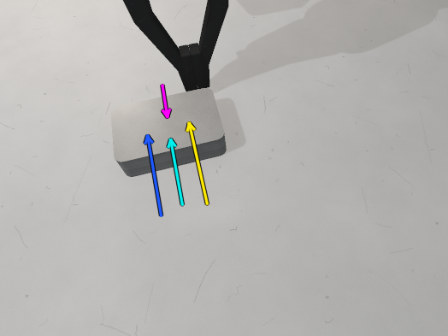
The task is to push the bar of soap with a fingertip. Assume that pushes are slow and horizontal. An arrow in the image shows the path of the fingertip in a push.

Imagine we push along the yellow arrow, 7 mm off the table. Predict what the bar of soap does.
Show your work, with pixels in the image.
The push goes from (207, 203) to (189, 123).
In the image, it goes mostly up.
The center of mass is at (169, 131).
The push's line passes right of the center of mass.
Pushing up, right of the center of mass, turns it counterclockwise.
Answer: It slides, and turns counterclockwise by about 25° (seen from above).
